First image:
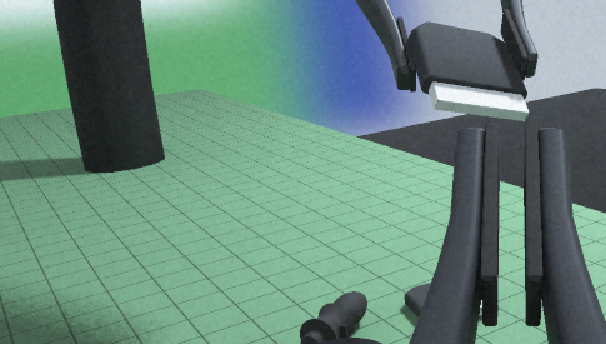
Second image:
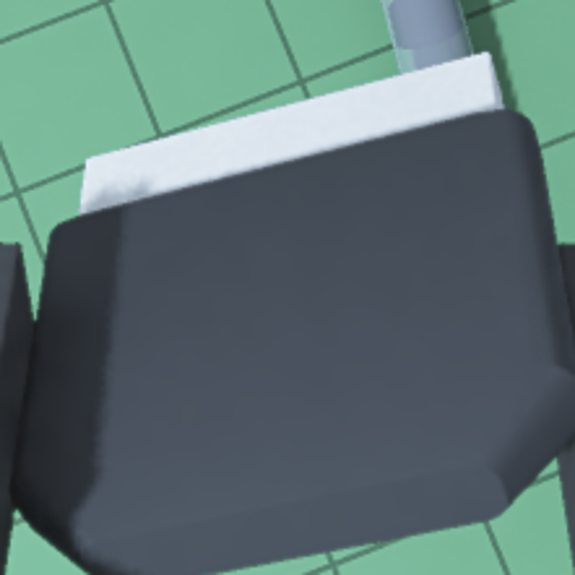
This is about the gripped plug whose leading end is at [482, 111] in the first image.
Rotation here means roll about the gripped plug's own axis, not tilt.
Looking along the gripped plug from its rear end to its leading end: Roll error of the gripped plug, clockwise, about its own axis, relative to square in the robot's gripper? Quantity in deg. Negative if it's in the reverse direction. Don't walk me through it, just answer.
-18
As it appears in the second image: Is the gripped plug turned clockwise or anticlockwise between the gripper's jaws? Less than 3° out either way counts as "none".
Anticlockwise
